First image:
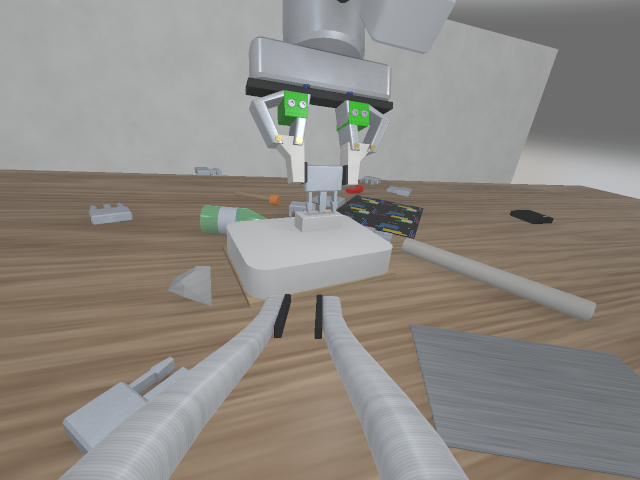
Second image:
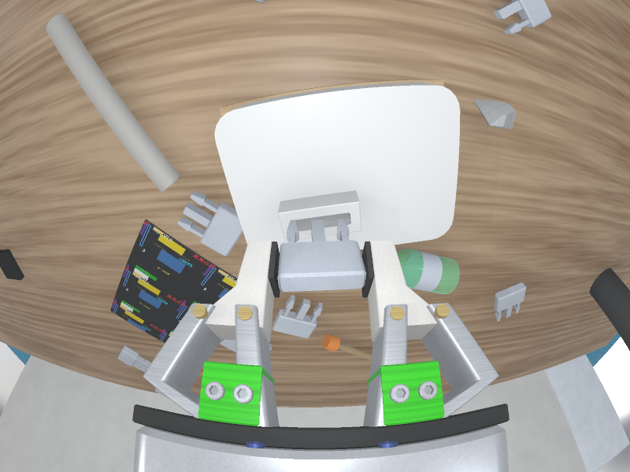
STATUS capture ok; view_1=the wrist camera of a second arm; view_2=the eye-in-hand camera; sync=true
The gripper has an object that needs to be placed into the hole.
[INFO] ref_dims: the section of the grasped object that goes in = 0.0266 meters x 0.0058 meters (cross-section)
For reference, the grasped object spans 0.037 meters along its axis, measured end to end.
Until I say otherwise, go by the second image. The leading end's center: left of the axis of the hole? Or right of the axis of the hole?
Left
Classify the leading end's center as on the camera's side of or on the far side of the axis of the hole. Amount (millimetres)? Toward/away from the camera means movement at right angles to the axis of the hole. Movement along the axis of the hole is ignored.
Far side, 0.4 mm
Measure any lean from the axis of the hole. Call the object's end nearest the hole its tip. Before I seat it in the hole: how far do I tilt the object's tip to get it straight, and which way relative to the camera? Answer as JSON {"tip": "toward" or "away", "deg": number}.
{"tip": "away", "deg": 2}
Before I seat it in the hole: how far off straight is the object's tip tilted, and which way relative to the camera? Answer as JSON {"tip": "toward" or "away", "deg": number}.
{"tip": "toward", "deg": 2}
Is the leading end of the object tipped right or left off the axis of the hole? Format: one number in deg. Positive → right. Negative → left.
-2
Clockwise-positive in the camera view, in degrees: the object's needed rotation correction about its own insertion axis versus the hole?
-8°
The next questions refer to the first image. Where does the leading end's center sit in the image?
(321, 211)
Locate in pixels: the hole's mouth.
(319, 213)
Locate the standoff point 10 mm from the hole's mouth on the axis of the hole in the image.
(320, 201)
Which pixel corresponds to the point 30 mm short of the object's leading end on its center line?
(323, 174)
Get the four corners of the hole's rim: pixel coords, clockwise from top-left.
(302, 213), (331, 211), (335, 213), (305, 215)
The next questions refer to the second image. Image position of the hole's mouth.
(320, 222)
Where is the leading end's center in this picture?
(317, 224)
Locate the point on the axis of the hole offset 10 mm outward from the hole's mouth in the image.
(321, 234)
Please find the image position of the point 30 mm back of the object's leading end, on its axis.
(321, 269)
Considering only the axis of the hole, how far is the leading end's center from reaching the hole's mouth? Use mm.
1.1 mm
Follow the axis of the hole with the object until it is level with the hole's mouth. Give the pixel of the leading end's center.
(317, 223)
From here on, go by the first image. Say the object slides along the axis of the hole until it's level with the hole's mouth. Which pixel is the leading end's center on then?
(321, 213)
